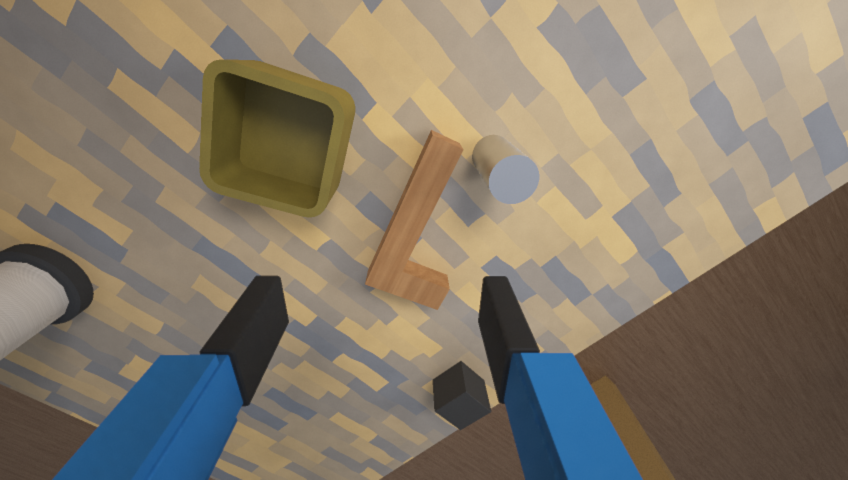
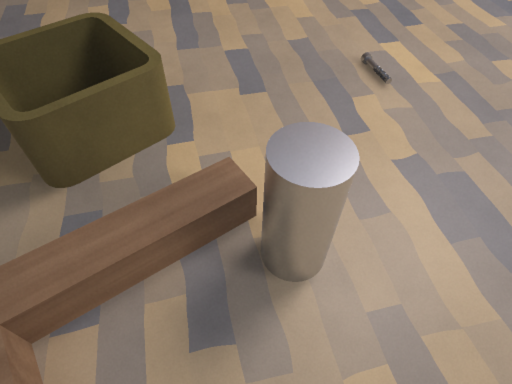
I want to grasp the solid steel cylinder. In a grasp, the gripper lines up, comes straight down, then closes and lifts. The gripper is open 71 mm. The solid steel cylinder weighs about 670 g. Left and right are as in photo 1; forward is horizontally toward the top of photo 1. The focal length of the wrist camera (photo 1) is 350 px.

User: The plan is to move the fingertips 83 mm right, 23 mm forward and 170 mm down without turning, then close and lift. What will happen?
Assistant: It slips out as the fingers close.

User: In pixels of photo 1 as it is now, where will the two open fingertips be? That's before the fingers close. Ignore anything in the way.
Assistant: [460, 141] and [550, 142]

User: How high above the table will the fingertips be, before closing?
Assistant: 51 mm
